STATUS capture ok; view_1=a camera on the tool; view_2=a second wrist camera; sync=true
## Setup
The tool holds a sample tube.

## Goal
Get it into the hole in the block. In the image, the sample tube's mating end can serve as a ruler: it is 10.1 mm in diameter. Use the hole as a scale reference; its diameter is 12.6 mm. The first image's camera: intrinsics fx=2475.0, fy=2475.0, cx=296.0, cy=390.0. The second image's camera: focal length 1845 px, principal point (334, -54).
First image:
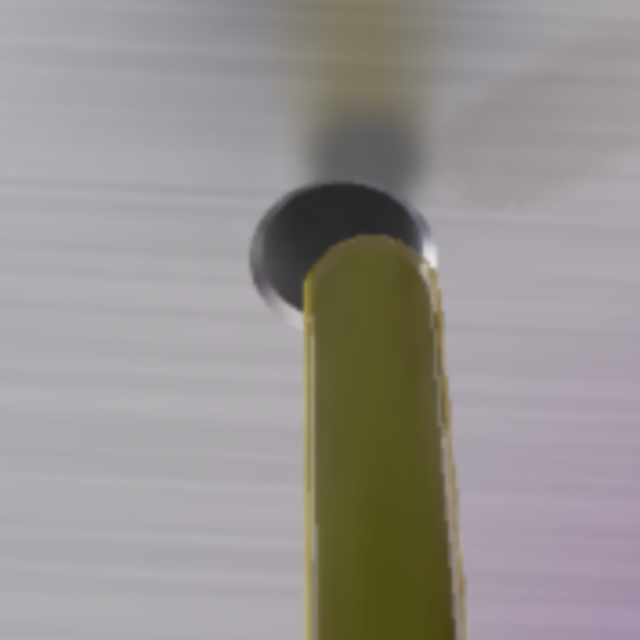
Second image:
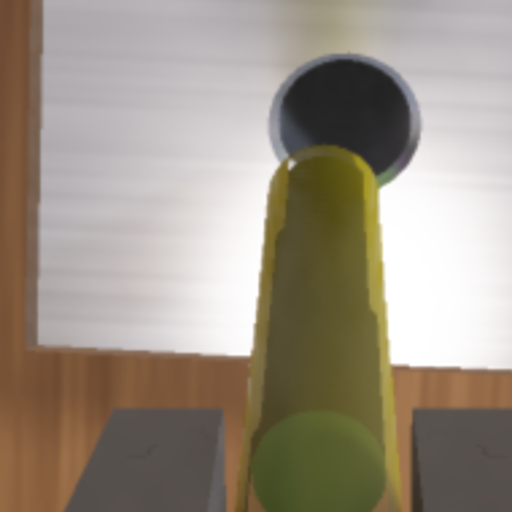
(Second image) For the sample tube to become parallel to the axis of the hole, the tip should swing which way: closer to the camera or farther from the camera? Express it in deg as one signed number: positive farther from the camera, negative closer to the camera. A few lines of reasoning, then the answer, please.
Tip at (323, 194)
50 mm back along its center line: (319, 468)
If it were straight, that would be at (321, 503)
The difference has a component of 34.8 px closer to the camera
At about 14.02 px/mm, that's 34.8 / 14.02 = 2.5 mm
Its tail end leans asin(2.5 / 50) = 3° that way, so its tip points farther from the camera
Final answer: -3

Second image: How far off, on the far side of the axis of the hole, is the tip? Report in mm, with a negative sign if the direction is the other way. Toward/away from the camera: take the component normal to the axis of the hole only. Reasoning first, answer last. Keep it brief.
The second image: tip at (323, 194), hole at (344, 126)
The first image: tip at (371, 287), hole at (342, 259)
Let g be the gap along the axis, d the offset away from the second image's camera, and s the offset to the right in the second image
s ≈ -2.0 mm
In the second image it looks 6.1 mm out along the axis: 0.35 g + 0.93 d + 0.02 s = 6.1
In the first image it looks 2.1 mm out along the axis: 0.52 g - 0.86 d - 0.02 s = 2.1
Solving: g = 9.2 mm, d = 3.2 mm
Final answer: 3.2
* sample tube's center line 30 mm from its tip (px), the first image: (382, 553)
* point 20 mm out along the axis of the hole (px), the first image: (346, 405)
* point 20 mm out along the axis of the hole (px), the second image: (346, 211)
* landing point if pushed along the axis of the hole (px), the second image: (323, 156)
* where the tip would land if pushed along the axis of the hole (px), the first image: (368, 224)

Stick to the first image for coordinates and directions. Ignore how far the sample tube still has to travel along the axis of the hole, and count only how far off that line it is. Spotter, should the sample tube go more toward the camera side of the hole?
No

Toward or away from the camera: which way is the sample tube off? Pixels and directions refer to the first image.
Toward the camera

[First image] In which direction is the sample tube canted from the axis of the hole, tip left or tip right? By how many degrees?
0°
